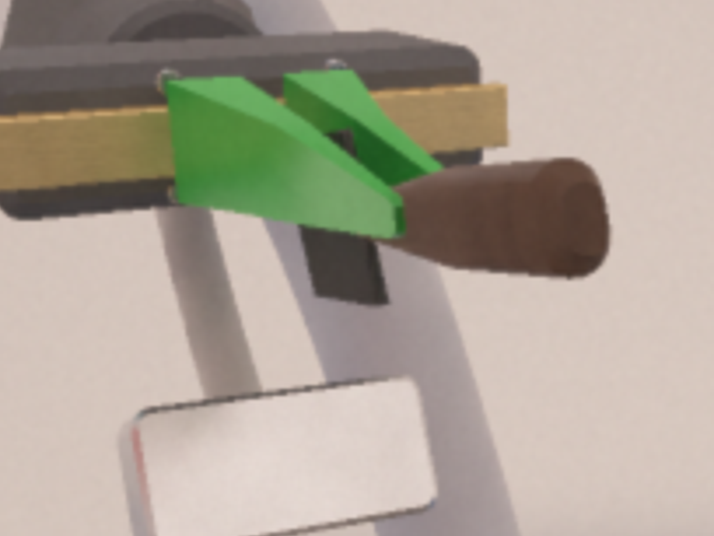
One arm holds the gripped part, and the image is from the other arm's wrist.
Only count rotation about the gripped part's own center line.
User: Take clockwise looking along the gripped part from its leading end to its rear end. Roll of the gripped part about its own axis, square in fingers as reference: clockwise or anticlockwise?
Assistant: anticlockwise

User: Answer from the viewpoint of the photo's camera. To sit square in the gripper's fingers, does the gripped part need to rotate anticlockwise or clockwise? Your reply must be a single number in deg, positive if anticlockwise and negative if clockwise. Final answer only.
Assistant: -6

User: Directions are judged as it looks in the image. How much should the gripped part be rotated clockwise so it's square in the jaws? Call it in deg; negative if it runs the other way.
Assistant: 6
